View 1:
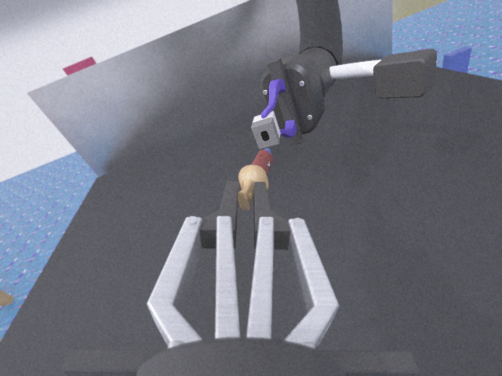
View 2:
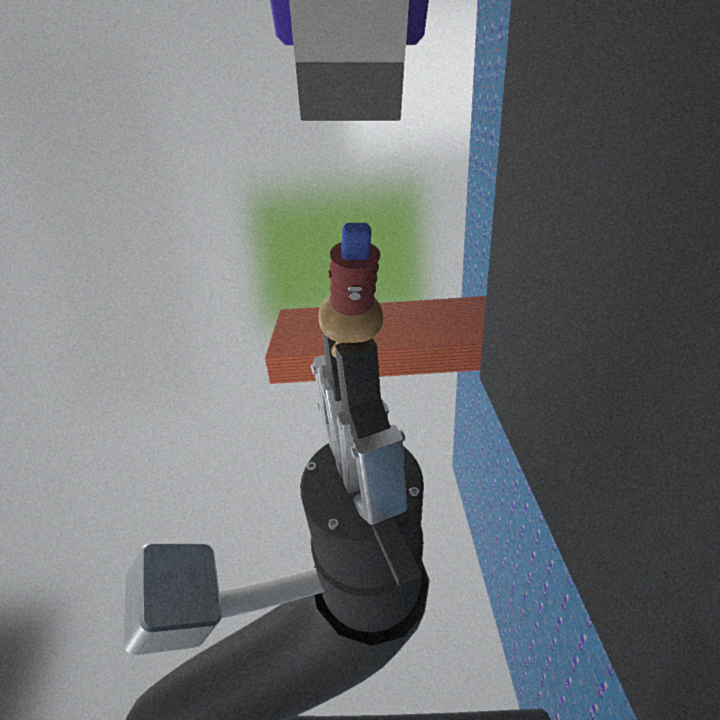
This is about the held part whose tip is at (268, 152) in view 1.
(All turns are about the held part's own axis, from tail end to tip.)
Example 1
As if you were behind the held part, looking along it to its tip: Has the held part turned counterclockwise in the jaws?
yes

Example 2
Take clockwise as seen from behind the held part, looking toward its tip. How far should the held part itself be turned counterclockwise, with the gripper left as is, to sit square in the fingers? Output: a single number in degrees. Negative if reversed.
-17.0

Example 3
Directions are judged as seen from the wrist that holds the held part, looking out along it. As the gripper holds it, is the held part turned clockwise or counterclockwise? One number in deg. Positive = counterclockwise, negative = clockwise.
17.0
